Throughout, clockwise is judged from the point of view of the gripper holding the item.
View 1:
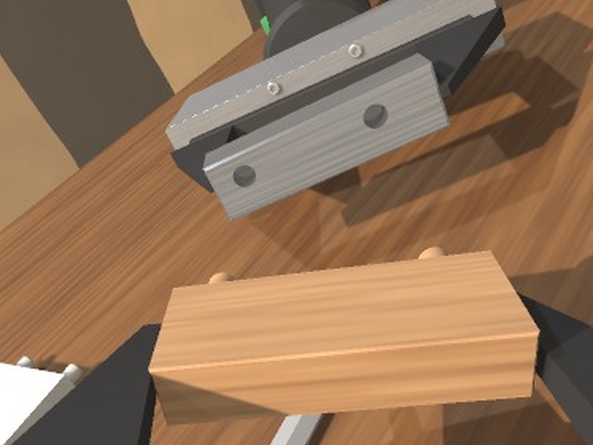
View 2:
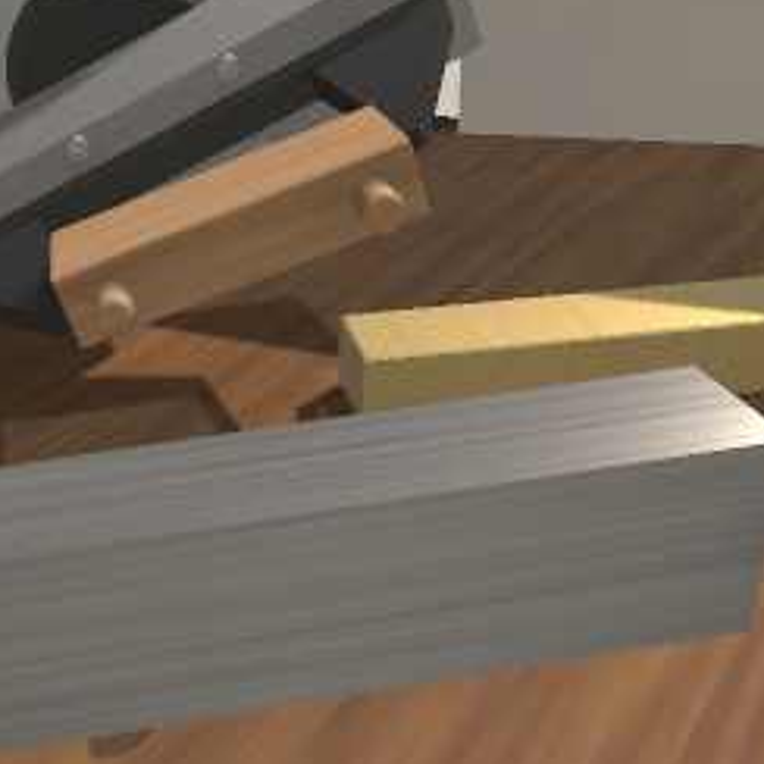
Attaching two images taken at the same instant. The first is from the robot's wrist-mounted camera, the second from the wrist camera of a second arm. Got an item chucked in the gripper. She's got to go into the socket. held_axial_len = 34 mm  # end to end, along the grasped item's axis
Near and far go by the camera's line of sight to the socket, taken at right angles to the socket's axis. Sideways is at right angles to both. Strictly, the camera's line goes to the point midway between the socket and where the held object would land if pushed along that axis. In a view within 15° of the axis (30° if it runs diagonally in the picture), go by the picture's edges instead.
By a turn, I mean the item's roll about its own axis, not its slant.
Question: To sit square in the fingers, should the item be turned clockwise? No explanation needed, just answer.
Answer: Yes
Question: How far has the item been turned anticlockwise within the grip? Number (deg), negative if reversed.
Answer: 5
